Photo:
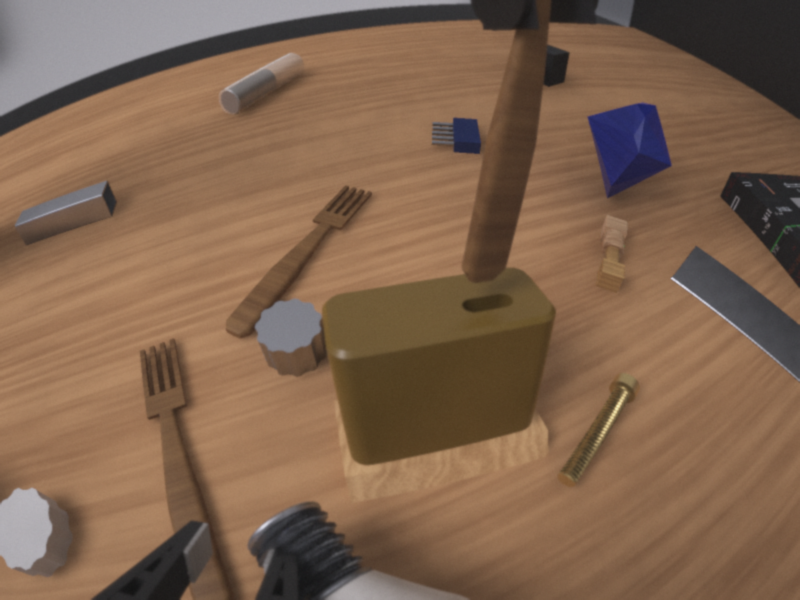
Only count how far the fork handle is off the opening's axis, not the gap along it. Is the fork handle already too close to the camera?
No
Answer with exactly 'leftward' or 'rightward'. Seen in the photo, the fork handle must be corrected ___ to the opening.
rightward
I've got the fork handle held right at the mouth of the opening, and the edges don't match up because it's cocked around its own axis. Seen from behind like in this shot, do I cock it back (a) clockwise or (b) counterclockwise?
a
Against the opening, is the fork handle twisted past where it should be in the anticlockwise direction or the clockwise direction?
anticlockwise
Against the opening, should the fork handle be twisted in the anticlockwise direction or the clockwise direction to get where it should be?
clockwise
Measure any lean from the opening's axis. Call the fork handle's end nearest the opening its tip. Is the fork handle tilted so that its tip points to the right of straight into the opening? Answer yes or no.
no
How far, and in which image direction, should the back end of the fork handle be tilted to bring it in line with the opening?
9° to the left
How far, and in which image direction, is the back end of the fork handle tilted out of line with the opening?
9° to the right
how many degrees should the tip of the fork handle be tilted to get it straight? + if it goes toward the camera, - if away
-4°
